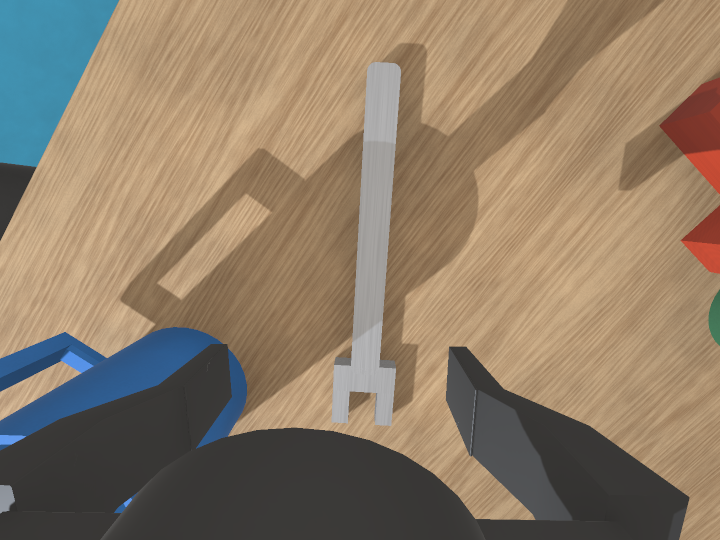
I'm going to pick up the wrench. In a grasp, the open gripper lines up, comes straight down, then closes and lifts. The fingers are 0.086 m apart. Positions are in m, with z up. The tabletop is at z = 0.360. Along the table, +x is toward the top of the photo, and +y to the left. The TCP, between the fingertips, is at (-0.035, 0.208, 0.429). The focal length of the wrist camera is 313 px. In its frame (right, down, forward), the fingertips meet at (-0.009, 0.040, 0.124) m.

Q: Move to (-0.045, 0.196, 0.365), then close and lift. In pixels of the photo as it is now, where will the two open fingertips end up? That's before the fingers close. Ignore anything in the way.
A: (296, 332) and (439, 334)

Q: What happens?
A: It's held firmly, and lifts cleanly.

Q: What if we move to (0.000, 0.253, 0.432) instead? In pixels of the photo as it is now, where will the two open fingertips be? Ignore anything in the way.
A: (98, 286) and (331, 288)

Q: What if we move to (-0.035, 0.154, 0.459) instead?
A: (367, 423) and (656, 426)

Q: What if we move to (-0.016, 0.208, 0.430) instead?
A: (225, 328) and (450, 330)

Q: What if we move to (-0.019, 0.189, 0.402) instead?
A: (292, 311) and (475, 312)

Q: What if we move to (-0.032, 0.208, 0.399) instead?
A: (255, 335) and (431, 336)

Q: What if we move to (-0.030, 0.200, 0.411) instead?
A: (264, 339) and (456, 341)

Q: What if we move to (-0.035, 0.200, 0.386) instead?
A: (280, 329) and (442, 330)

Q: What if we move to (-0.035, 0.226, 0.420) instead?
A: (198, 359) and (400, 361)
